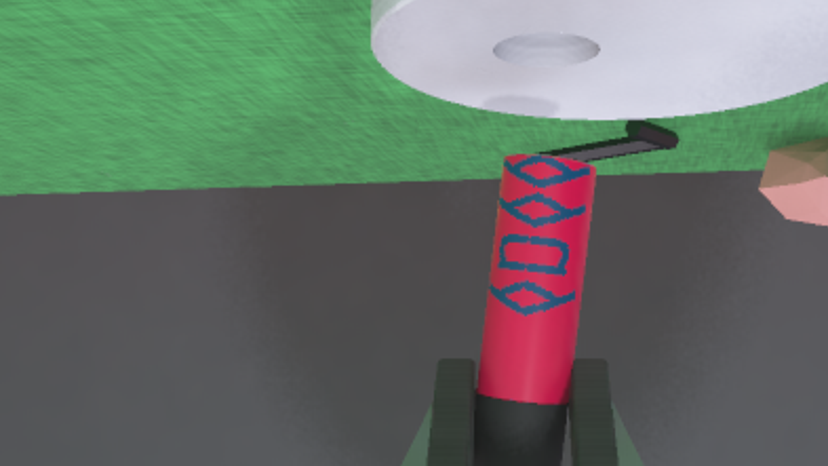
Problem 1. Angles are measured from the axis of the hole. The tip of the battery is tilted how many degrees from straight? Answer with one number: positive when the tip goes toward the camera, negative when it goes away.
+5°
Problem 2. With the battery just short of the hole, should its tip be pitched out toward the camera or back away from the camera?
Back away from the camera
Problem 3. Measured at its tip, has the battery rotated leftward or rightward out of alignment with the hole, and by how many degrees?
Rightward, 7°
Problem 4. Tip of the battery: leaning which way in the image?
Right
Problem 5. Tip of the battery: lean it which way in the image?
Left
